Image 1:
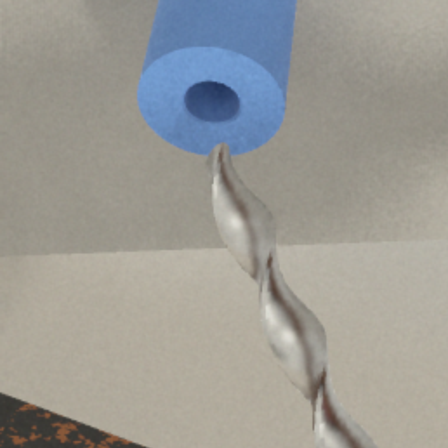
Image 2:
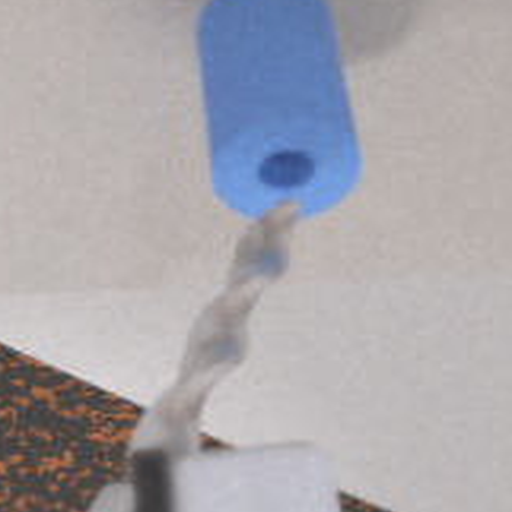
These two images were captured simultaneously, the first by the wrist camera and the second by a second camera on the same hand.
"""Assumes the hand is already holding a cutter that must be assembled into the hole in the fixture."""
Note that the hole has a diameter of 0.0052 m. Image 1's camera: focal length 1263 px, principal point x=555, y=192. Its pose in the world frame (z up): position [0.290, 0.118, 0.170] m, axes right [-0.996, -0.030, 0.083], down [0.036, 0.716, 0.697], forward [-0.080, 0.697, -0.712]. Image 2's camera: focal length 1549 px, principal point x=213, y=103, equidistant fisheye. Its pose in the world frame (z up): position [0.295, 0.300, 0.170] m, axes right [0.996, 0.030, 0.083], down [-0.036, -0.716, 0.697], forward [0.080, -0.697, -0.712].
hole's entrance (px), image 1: x=211, y=103
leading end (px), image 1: x=217, y=159
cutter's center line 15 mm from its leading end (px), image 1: x=274, y=289
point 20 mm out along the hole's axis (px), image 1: x=185, y=255
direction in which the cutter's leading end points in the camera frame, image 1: [-0.46, -0.78, 0.44]
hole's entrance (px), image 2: x=287, y=171
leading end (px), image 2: x=284, y=217
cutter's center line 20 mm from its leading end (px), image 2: x=214, y=351
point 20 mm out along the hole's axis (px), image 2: x=314, y=345
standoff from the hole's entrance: 7 mm
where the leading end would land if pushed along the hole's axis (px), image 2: x=276, y=163
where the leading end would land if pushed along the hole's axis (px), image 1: x=224, y=112

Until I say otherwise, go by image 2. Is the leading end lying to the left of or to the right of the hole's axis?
left

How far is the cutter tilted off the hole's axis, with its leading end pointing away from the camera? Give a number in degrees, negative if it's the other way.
18.7

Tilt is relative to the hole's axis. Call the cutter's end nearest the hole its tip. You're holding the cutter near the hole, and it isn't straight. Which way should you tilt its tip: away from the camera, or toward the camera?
toward

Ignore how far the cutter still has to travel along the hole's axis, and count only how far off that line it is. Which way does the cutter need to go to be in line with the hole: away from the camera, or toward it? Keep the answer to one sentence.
It needs to go away from the camera.

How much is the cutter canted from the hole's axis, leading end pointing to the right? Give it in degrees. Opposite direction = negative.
20.2

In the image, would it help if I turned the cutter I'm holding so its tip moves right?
No

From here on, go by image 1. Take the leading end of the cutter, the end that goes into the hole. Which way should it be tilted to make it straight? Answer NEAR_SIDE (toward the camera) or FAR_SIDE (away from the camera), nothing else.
FAR_SIDE

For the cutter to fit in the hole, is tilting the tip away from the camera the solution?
Yes
